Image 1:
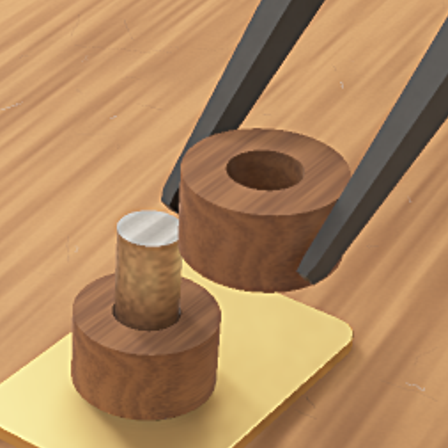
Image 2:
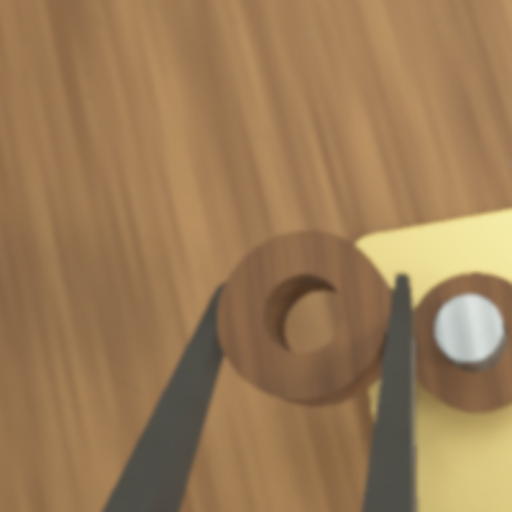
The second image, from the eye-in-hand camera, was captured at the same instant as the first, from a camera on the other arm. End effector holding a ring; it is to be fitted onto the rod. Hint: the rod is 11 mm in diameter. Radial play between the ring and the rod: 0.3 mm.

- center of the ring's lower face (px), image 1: [259, 246]
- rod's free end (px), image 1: [150, 228]
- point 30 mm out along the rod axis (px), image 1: [158, 61]
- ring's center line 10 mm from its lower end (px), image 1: [263, 190]
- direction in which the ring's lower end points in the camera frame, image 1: [0.02, 0.85, 0.53]
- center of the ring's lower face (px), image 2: [322, 327]
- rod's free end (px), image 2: [468, 328]
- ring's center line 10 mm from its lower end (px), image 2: [308, 317]
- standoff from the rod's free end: 7.2 mm
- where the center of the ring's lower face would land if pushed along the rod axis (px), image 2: [330, 332]
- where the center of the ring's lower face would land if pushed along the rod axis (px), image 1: [256, 286]
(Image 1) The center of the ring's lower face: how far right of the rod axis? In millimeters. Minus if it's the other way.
17.3
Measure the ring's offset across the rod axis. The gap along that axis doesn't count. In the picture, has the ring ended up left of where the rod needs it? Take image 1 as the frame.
No
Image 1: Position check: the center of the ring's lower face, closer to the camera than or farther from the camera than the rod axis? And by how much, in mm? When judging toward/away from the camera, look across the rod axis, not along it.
14.9 mm closer
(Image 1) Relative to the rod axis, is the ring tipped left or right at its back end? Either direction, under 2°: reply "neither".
neither
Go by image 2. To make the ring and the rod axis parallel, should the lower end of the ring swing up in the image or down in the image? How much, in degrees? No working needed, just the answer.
1° up
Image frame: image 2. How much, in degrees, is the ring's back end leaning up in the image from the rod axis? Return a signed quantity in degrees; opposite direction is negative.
1
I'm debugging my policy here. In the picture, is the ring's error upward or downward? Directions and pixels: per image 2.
Downward
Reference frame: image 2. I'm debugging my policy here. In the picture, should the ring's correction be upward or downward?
Upward
